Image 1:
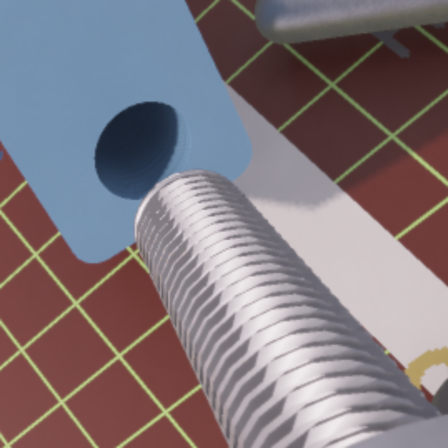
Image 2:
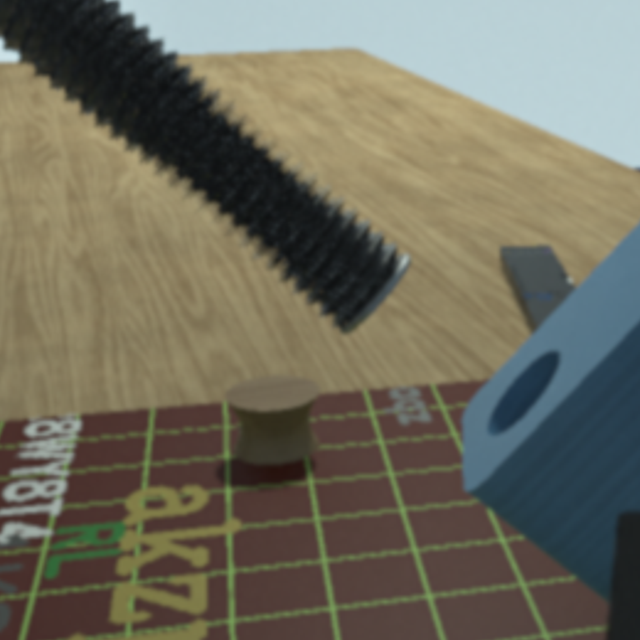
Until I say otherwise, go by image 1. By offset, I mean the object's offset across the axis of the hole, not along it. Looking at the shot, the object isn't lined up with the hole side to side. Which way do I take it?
Left
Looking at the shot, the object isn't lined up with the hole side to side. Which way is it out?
Right
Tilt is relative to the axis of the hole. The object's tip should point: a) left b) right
a
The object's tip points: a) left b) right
b
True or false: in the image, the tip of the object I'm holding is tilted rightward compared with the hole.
True
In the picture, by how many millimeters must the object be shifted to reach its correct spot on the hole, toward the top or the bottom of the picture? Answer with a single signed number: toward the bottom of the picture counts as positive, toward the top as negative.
-4 mm
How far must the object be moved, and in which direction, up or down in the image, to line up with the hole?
4 mm up
